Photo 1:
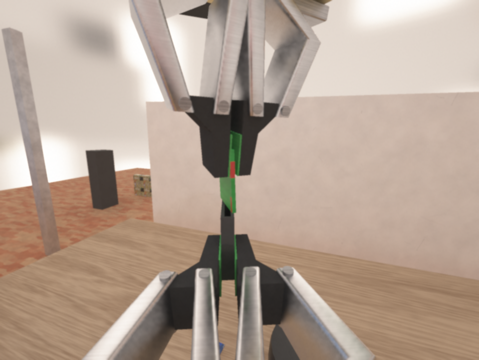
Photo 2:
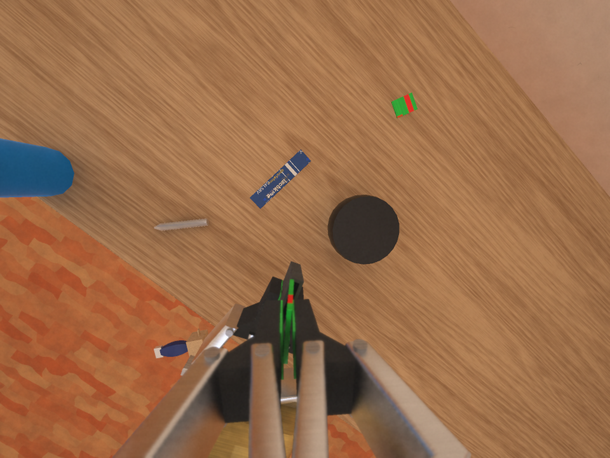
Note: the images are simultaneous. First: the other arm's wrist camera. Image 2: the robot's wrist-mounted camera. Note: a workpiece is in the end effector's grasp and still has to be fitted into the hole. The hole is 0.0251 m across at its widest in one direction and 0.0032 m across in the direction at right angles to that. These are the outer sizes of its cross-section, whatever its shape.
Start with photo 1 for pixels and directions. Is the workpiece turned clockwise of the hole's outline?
No.
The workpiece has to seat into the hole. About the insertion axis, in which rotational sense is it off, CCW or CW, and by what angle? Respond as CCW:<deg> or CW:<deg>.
CCW:16
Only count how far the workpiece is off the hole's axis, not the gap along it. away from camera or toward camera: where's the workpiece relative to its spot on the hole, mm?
away from camera, 2 mm
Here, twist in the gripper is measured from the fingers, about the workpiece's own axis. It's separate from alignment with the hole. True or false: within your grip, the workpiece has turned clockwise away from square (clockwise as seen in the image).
True
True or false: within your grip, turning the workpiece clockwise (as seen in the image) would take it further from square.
True
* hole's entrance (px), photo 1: [227, 207]
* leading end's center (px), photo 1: [227, 204]
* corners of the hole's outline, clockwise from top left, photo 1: [224, 200], [230, 200], [230, 216], [224, 216]
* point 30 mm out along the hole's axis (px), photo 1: [226, 152]
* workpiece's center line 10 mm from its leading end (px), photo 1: [226, 187]
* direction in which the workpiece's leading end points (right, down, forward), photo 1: [0.02, 0.96, 0.27]
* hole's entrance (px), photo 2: [288, 304]
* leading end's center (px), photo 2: [290, 300]
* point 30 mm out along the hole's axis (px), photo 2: [288, 335]
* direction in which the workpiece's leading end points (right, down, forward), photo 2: [-0.02, -0.18, 0.98]
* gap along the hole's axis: 1 mm
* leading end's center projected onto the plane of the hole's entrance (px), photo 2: [290, 300]
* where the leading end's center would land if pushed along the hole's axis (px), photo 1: [227, 206]
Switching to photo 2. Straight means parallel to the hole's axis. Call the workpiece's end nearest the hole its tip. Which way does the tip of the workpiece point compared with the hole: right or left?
Right
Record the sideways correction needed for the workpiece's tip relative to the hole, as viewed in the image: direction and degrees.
Left, 3°
